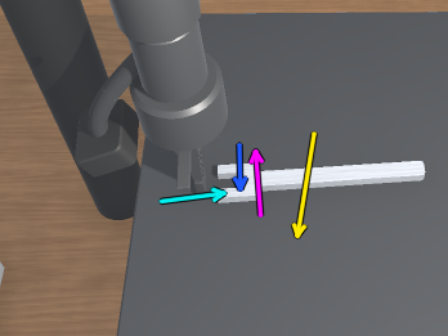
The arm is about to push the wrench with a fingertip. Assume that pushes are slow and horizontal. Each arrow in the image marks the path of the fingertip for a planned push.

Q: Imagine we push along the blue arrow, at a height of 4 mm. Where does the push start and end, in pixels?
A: From [239, 144] to [240, 188]

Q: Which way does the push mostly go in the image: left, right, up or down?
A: down

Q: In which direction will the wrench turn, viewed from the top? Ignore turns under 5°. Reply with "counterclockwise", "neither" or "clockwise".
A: counterclockwise
